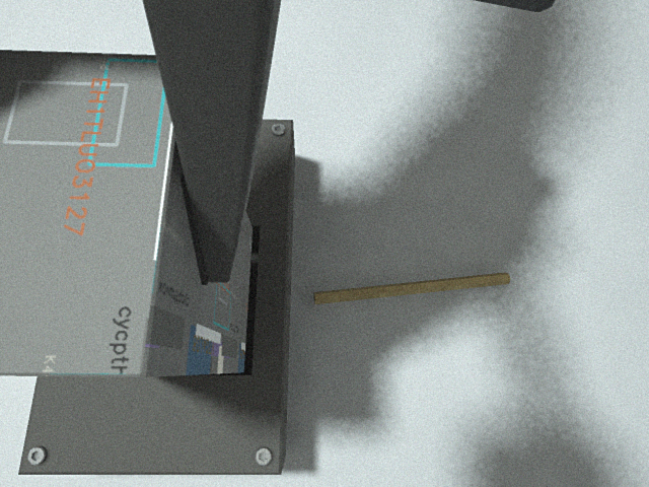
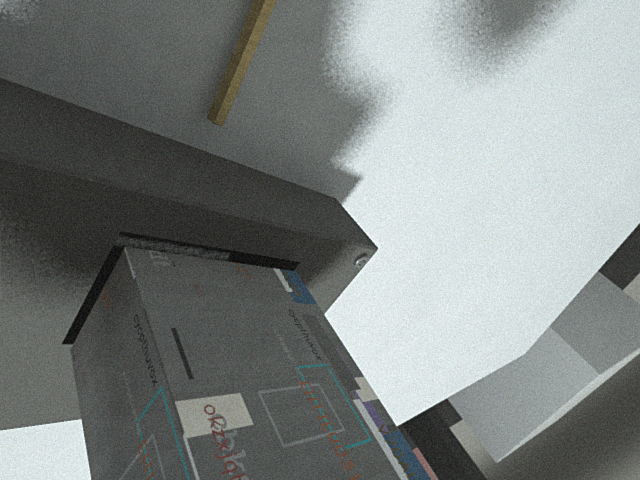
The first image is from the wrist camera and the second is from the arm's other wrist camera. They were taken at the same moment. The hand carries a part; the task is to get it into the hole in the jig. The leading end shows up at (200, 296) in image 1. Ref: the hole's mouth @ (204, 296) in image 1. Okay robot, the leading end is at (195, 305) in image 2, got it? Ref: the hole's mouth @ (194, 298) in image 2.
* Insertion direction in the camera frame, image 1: [-0.04, 0.28, 0.96]
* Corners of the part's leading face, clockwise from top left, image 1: (161, 227), (251, 229), (242, 371), (144, 370)
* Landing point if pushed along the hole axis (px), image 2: (193, 301)
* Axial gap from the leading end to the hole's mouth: 1.3 mm
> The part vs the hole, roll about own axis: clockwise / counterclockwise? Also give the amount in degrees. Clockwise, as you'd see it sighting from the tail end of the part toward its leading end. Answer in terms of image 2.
0°
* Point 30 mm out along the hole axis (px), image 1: (179, 277)
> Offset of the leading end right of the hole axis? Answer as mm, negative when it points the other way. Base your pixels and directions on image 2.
-0.5
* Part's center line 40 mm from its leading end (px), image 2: (256, 452)
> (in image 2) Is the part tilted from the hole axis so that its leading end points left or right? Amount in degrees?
0°
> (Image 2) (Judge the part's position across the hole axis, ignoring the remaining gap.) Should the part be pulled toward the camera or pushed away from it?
pulled
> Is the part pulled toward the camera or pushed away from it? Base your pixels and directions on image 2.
pushed
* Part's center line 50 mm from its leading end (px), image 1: (146, 259)
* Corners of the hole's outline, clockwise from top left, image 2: (120, 231), (300, 262), (241, 341), (61, 344)
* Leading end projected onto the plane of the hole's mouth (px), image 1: (201, 296)
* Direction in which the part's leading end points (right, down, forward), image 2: [-0.48, -0.65, 0.59]
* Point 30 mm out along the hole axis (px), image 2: (237, 400)
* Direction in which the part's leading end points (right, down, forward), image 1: [-0.04, 0.28, 0.96]
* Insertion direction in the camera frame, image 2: [-0.48, -0.65, 0.59]
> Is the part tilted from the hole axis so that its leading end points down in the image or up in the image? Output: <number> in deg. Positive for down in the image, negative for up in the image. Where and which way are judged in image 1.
0
